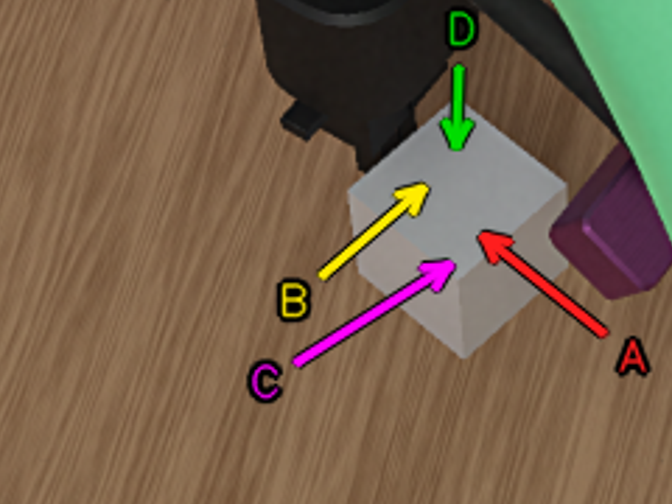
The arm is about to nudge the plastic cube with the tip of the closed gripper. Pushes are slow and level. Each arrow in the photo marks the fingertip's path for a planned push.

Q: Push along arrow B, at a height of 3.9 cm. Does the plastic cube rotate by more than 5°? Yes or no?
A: Yes
